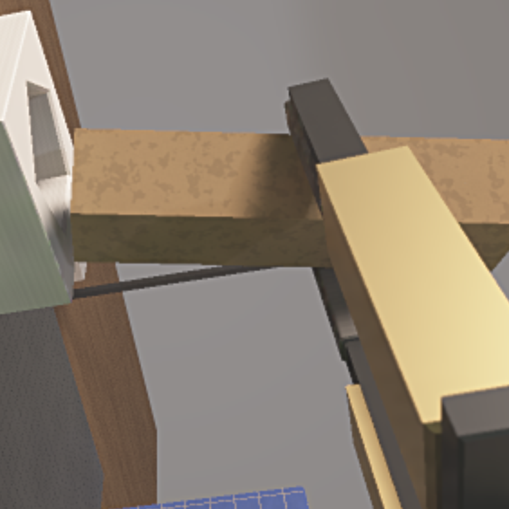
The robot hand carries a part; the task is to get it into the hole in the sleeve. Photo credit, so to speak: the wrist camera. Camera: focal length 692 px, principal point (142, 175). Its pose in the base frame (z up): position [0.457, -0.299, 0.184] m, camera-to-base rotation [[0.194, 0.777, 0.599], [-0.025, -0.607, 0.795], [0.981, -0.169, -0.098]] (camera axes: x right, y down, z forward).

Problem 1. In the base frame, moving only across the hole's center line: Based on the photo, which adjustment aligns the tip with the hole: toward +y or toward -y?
+y

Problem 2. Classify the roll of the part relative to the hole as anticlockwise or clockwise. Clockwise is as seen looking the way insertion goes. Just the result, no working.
clockwise

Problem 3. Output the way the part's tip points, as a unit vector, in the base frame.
[-0.23, 0.02, -0.97]

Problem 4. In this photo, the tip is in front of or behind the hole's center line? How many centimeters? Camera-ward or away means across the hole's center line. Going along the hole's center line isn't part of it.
Can't tell exactly from this view: somewhere between 1.00 cm in front and 0.00 cm. A closer look or another angle would help.

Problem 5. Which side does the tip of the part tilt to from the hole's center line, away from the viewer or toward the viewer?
toward

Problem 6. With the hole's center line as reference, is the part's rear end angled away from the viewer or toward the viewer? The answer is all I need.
away

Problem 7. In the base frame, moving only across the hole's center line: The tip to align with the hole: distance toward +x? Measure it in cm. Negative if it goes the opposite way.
-0.65

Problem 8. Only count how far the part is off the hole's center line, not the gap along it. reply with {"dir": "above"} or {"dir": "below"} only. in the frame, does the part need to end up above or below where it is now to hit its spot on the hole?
{"dir": "above"}

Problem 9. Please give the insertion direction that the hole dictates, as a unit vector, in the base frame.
[0.00, 0.00, -1.00]

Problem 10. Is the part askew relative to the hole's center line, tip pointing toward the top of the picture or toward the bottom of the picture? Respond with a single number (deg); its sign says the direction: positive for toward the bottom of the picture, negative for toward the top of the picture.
-11

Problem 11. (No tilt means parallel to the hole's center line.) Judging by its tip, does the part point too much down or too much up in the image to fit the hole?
up

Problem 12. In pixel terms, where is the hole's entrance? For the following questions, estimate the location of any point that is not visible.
(50, 152)

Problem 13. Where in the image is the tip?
(76, 190)

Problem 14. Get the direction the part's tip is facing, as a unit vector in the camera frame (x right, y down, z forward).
[-1.00, -0.03, -0.03]

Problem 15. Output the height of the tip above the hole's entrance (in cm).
0.62 cm

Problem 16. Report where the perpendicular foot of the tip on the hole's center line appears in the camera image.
(72, 149)

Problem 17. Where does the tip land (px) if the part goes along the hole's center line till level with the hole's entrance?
(54, 194)
